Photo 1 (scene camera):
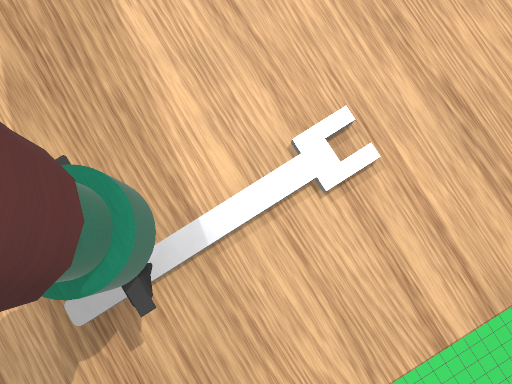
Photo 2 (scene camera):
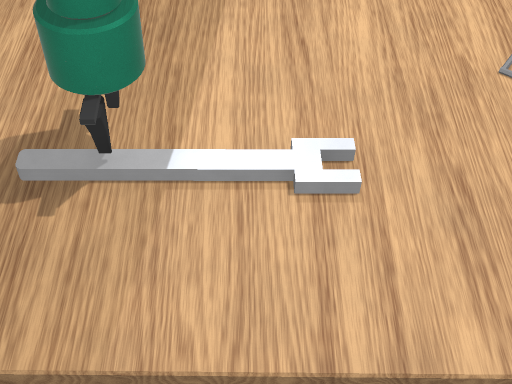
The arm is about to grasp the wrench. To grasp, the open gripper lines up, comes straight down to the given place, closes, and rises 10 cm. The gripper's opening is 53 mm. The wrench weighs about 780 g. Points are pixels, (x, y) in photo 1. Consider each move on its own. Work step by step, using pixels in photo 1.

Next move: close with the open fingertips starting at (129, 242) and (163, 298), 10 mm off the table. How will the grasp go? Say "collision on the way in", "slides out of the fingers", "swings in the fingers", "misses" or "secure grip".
Way in: clear.
The fingers overlap it by 4 mm from their tips.
Width at the pads: 23 mm
Once gripped, the pads press on it head-on.
Weight: about 780 g
Center of mass: (233, 213), 84 mm horizontally from the middle of where it's gripped
That's more twist than the pads can resist.
Answer: swings in the fingers

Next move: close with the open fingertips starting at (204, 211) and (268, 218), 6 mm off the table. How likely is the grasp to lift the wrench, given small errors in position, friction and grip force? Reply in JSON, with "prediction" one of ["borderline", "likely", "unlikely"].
Way in: a finger hits the wrench at (202, 215).
Answer: {"prediction": "unlikely"}

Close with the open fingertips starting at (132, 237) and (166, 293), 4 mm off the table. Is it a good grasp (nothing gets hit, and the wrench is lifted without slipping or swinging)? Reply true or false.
Way in: clear.
The fingers overlap it by 9 mm from their tips.
Width at the pads: 22 mm
Once gripped, the pads press on it head-on.
Weight: about 780 g
Center of mass: (233, 213), 80 mm horizontally from the middle of where it's gripped
That's more twist than the pads can resist.
Answer: false

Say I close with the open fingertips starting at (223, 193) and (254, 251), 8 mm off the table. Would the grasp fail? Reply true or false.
Way in: clear.
The fingers overlap it by 5 mm from their tips.
Width at the pads: 23 mm
Once gripped, the pads press on it head-on.
Weight: about 780 g
Center of mass: (233, 213), 1 mm horizontally from the middle of where it's gripped
The pads can hold that.
Answer: false

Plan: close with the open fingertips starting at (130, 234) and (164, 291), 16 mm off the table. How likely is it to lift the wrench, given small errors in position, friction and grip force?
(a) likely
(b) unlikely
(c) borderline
Way in: clear.
Between the pads: nothing. They close 2 mm short of it.
Answer: b

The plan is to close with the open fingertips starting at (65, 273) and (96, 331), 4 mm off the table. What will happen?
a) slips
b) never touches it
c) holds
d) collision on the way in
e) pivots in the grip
Way in: clear.
The fingers overlap it by 10 mm from their tips.
Width at the pads: 22 mm
Once gripped, the pads press on it head-on.
Weight: about 780 g
Center of mass: (233, 213), 142 mm horizontally from the middle of where it's gripped
That's more twist than the pads can resist.
Answer: e

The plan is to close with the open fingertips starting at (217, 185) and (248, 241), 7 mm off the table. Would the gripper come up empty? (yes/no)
Way in: clear.
The fingers overlap it by 7 mm from their tips.
Width at the pads: 23 mm
Once gripped, the pads press on it head-on.
Weight: about 780 g
Center of mass: (233, 213), 1 mm horizontally from the middle of where it's gripped
The pads can hold that.
Answer: no

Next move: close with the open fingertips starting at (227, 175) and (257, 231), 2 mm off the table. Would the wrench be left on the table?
Way in: clear.
The fingers overlap it by 12 mm from their tips.
Width at the pads: 23 mm
Once gripped, the pads press on it head-on.
Weight: about 780 g
Center of mass: (233, 213), 10 mm horizontally from the middle of where it's gripped
The pads can hold that.
Answer: No.
